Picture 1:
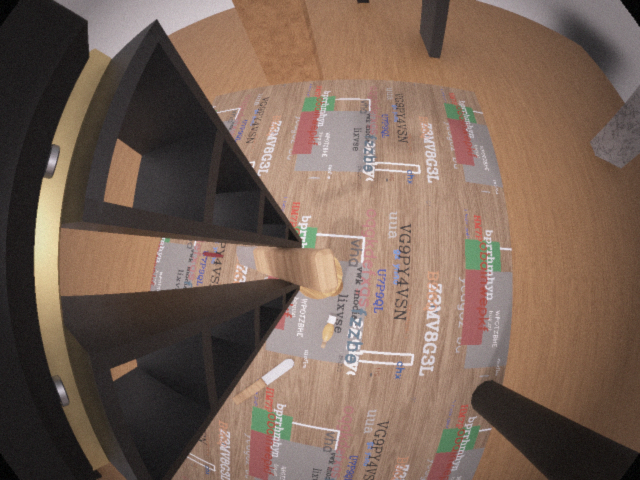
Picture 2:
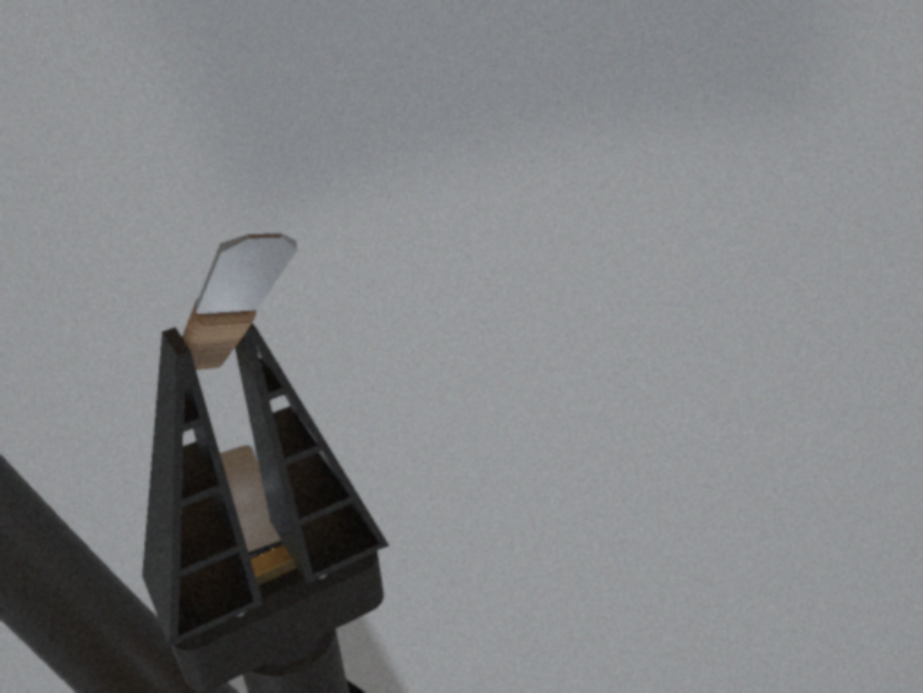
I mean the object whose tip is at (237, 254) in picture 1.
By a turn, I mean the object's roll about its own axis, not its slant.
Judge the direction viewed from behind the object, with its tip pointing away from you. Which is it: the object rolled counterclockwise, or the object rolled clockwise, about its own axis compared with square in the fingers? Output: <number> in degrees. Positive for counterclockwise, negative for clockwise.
14.5

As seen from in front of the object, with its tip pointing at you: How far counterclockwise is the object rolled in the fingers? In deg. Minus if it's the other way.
-14.5

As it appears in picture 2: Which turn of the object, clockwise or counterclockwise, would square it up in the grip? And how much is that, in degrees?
14.5° counterclockwise
